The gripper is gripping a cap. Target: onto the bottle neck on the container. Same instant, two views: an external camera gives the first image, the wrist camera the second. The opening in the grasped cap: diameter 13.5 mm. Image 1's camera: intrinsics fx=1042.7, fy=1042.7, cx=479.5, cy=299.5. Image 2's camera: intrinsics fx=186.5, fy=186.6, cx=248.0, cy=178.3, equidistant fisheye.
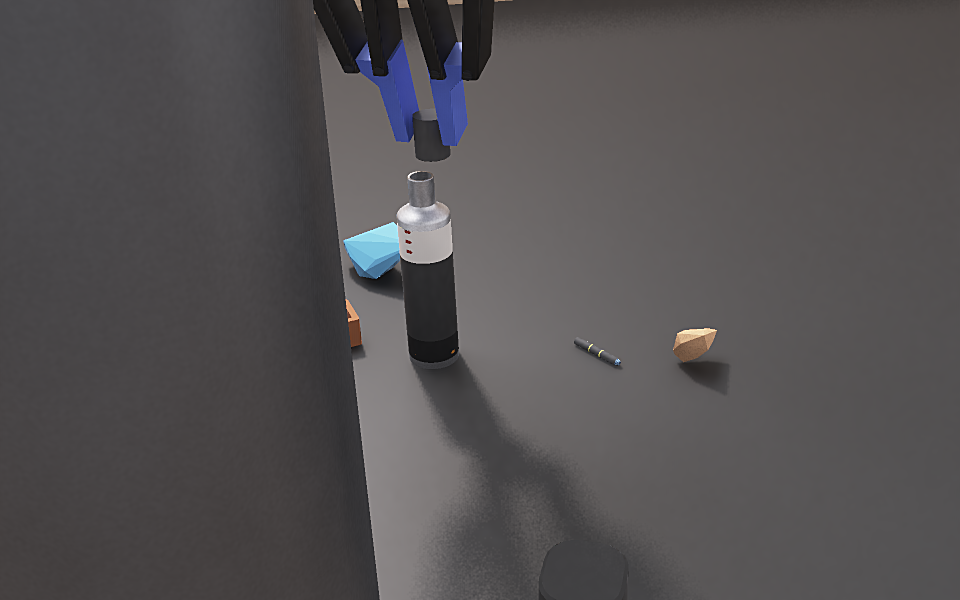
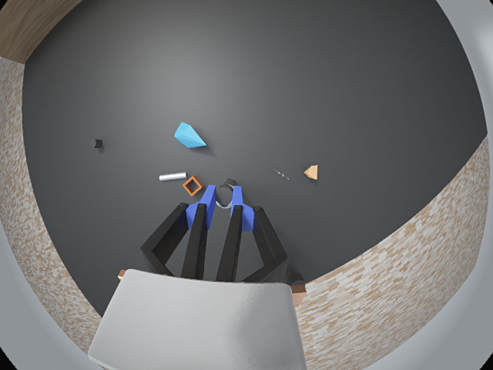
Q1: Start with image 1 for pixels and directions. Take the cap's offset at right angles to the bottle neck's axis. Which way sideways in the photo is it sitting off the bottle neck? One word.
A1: right
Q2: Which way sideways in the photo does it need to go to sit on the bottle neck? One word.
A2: left
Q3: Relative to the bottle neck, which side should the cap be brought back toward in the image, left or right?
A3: Left
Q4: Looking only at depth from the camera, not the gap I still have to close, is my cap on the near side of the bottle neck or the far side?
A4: It's on the far side.
